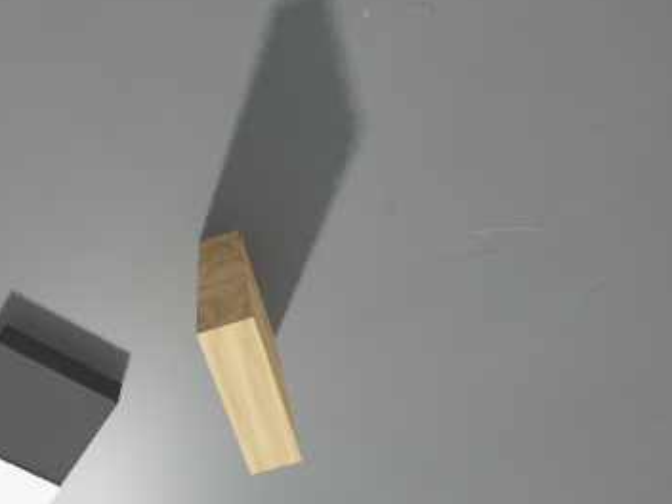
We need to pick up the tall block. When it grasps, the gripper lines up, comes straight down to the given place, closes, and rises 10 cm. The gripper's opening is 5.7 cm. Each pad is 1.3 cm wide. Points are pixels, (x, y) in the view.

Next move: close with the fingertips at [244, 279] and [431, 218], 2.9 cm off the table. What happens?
A finger hits the tall block on the way in.
